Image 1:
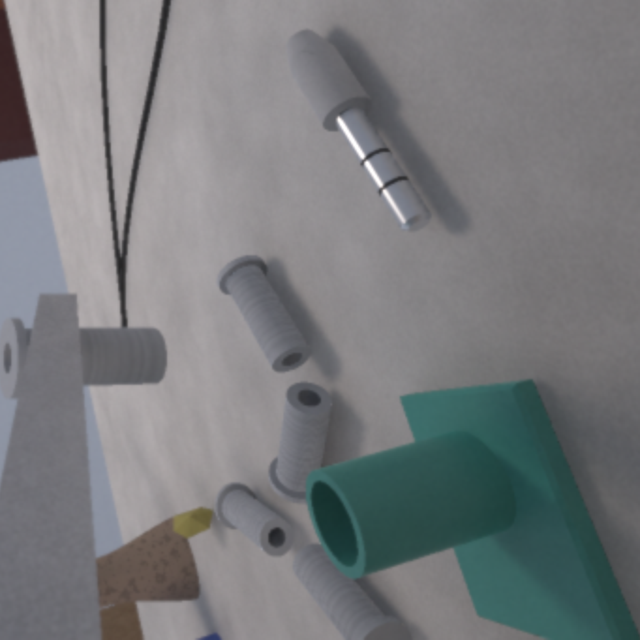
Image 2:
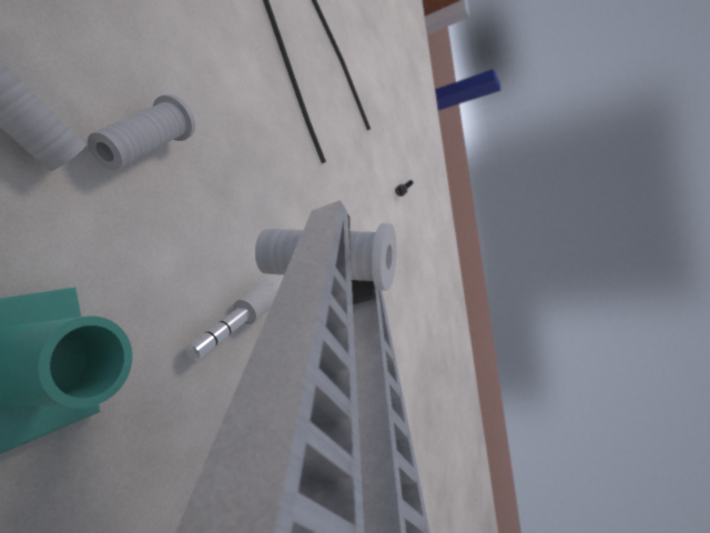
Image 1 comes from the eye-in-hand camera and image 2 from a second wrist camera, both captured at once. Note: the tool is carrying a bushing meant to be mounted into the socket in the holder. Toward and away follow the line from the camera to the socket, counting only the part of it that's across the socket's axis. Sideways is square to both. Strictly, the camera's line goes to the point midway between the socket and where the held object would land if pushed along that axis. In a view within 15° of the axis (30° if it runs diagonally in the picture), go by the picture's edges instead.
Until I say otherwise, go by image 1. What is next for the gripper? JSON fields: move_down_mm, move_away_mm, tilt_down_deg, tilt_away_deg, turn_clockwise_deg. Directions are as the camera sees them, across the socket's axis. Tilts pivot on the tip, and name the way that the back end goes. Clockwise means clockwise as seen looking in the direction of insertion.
{"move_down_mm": 38.5, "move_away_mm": -14.3, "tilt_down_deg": 9, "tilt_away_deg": 12, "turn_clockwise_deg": 0}
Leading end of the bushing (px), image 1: (154, 355)
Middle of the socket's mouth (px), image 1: (333, 522)
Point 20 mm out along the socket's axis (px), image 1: (234, 552)
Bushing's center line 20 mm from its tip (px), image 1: (67, 357)
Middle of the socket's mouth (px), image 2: (89, 360)
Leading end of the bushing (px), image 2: (267, 251)
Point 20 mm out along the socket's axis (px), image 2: (150, 358)
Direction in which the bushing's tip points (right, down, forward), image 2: [-0.95, -0.05, 0.31]
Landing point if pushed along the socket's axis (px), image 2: (212, 261)
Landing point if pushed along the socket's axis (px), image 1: (240, 335)
